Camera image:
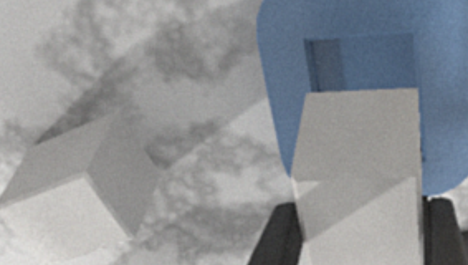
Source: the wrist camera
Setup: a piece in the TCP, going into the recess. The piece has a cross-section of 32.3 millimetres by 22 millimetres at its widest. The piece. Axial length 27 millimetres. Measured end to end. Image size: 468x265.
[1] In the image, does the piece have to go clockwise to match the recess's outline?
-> No.
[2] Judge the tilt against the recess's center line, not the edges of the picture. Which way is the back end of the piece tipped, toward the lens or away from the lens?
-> Away from the lens
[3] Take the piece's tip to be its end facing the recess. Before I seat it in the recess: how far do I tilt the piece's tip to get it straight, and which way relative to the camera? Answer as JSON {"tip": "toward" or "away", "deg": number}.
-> {"tip": "away", "deg": 2}
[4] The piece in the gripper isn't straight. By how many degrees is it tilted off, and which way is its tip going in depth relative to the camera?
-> 2°, tip toward the camera
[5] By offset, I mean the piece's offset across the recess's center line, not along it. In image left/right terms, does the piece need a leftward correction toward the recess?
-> Yes
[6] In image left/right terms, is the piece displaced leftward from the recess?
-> No
